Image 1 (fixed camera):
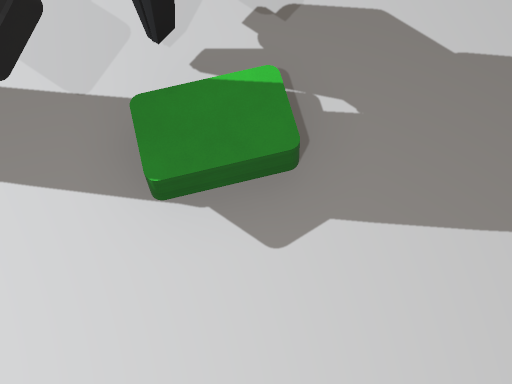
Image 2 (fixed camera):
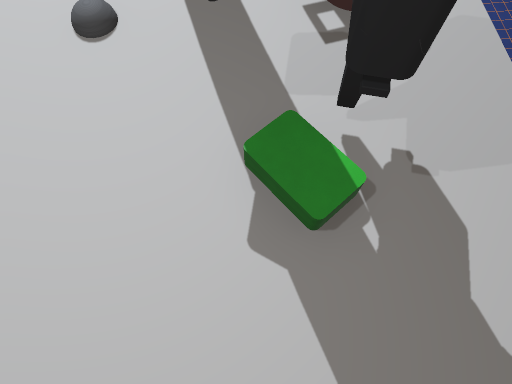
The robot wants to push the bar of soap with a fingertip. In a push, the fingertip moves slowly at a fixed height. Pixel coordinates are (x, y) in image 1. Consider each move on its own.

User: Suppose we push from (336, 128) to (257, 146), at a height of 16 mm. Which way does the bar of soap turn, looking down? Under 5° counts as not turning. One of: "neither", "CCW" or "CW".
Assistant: CW

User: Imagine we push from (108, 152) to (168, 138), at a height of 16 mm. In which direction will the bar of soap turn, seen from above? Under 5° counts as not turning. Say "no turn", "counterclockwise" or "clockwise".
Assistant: no turn

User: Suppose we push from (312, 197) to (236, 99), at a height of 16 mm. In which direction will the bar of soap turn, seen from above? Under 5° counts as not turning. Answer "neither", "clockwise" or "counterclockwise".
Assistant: counterclockwise

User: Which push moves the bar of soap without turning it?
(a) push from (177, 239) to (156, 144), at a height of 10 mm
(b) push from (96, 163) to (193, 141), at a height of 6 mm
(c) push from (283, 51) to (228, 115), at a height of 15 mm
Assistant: (b)

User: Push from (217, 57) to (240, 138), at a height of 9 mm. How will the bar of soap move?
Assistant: It slides, and turns clockwise by about 30° (seen from above).

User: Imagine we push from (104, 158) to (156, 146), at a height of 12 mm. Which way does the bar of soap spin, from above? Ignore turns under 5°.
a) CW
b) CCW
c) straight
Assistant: c

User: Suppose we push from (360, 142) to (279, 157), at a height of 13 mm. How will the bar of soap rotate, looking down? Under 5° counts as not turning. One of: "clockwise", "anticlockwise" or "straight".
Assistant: clockwise

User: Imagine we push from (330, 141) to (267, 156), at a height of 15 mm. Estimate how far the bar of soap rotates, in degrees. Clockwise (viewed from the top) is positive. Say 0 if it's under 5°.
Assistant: 16

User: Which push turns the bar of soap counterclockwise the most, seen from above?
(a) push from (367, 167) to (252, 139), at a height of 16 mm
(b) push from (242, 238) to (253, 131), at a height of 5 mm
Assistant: (b)
